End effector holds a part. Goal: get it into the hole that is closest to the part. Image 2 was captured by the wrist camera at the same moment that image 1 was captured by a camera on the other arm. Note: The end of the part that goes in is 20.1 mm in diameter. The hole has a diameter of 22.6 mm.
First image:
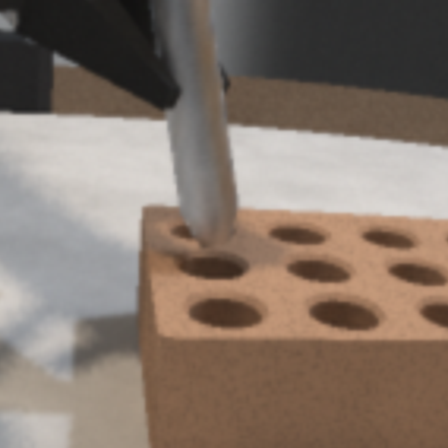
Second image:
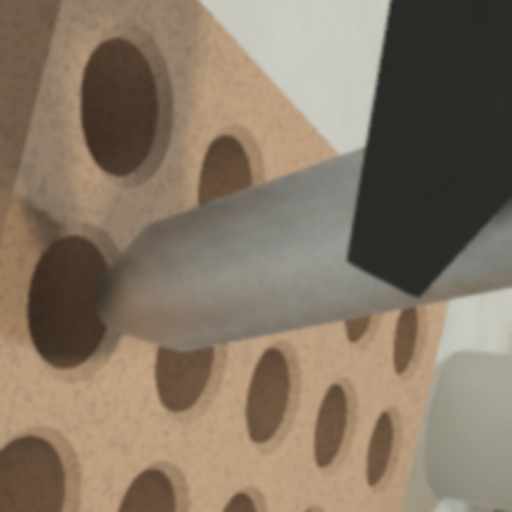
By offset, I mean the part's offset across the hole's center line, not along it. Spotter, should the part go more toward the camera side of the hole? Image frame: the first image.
Yes
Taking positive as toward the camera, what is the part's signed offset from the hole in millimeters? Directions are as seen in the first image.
-1 mm
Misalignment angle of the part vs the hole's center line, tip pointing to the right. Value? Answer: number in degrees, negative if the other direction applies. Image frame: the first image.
13
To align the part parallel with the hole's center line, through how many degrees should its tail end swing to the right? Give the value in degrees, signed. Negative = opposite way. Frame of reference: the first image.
13
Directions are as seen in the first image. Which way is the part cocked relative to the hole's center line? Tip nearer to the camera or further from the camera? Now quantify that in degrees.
Nearer, 11°
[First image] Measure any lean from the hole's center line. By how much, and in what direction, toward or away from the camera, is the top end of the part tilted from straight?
11° away from the camera
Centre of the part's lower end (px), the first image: [214, 243]
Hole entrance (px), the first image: [211, 264]
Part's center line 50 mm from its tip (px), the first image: [193, 97]
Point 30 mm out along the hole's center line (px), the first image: [219, 180]
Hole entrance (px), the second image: [80, 303]
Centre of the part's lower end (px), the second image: [118, 301]
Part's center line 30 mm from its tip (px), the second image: [277, 257]
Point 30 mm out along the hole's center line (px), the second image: [243, 318]
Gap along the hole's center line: 7 mm
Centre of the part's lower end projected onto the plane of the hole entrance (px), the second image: [84, 298]
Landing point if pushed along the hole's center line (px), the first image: [212, 262]
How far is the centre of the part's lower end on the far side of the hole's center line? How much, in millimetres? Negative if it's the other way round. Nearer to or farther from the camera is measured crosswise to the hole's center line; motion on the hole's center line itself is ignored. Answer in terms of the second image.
1
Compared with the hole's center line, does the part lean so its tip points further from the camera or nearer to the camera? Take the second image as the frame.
Further
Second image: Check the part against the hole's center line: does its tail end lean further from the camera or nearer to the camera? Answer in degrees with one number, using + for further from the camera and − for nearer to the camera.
-8
